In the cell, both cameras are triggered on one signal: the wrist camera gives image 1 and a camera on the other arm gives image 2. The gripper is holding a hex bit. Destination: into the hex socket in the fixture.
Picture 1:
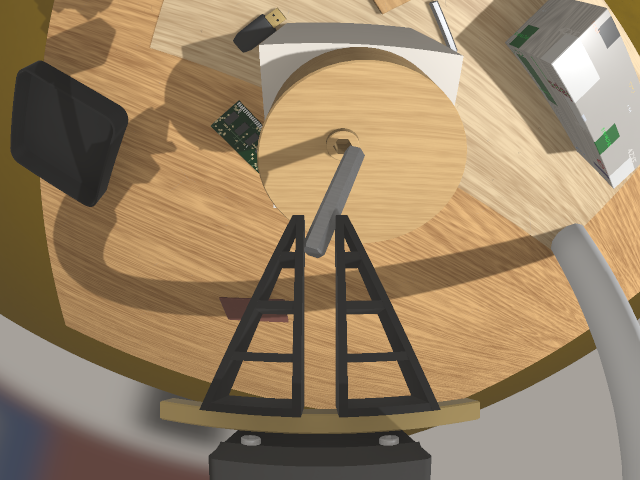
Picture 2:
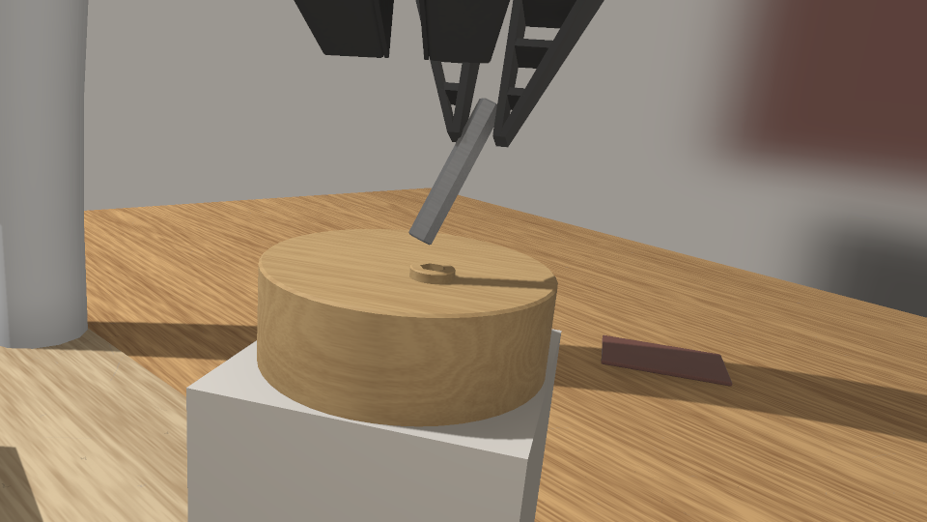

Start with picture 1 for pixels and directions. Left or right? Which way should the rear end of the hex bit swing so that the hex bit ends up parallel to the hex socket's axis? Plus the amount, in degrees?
Right, 22 degrees
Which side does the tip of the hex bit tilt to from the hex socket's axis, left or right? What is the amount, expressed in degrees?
Right, 22 degrees
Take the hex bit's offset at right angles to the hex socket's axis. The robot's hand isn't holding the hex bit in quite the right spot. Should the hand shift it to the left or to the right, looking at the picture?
It should shift it to the left.
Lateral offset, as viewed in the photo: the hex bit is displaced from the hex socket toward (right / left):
Right
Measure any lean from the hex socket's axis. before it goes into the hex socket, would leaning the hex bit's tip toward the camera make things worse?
yes
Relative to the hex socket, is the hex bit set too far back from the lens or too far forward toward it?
Too far forward toward the lens, 1.3 mm.
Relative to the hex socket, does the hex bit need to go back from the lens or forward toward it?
Back from the lens, 1.3 mm.
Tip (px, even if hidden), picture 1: (355, 152)
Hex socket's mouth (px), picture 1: (342, 146)
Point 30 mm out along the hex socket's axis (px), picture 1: (346, 187)
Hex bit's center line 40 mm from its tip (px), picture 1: (318, 236)
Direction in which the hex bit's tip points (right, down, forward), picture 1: [0.35, -0.82, 0.45]
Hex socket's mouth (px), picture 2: (433, 267)
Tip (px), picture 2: (419, 239)
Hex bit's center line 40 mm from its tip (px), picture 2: (482, 121)
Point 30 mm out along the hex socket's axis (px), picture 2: (441, 168)
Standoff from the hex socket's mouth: 8.4 mm
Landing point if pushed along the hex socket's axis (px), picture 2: (417, 266)
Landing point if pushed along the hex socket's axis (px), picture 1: (354, 142)
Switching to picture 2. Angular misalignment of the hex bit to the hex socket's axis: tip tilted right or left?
Left
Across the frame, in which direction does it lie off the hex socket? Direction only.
left
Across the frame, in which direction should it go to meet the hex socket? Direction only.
right
